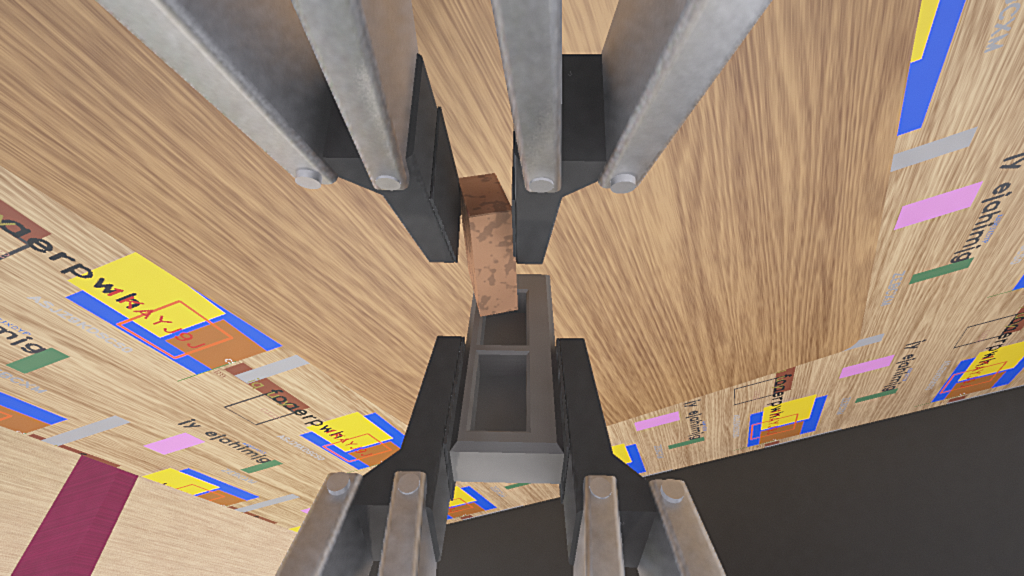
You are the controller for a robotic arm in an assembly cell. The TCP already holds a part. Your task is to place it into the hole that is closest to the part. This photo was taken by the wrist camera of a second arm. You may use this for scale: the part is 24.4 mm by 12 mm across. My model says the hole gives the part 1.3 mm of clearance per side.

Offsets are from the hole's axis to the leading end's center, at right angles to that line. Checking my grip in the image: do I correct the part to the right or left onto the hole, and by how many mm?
Right, 4 mm
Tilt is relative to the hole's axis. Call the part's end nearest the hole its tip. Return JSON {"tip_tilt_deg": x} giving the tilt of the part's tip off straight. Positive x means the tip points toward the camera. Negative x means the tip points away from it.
{"tip_tilt_deg": -2}
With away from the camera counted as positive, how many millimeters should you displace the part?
-5 mm
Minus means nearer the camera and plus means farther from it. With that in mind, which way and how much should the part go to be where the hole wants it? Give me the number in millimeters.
-5 mm
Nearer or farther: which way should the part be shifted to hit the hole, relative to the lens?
Nearer
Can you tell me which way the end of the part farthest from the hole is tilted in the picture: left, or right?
Left
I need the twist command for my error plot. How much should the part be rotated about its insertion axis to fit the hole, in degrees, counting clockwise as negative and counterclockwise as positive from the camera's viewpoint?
-14°
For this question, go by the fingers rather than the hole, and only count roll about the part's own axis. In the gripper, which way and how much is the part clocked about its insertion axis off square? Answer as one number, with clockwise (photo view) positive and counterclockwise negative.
-15°
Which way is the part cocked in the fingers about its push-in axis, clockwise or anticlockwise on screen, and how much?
anticlockwise, 15°
